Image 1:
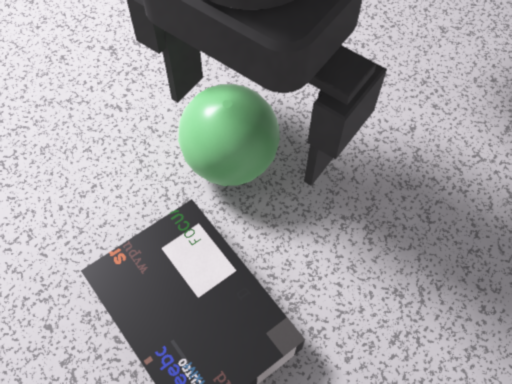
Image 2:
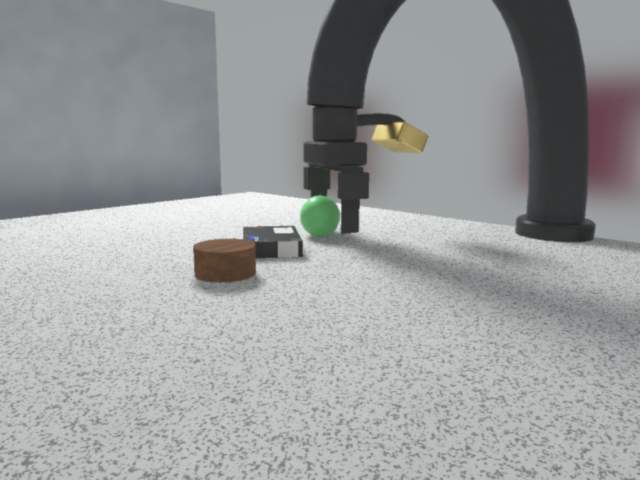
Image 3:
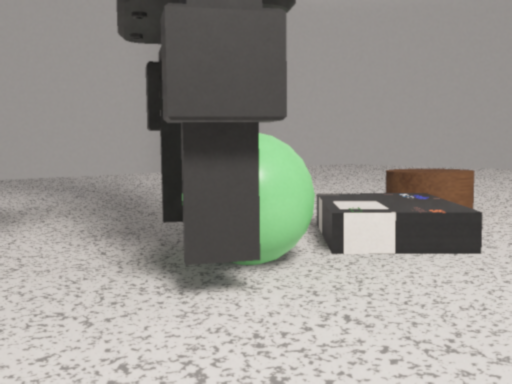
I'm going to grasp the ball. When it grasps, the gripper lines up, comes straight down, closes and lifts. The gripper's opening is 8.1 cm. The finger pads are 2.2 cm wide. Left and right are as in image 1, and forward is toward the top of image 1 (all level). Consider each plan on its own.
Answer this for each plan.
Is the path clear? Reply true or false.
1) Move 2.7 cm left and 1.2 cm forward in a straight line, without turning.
false
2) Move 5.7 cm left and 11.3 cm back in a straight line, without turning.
false
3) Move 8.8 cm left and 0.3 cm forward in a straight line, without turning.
false
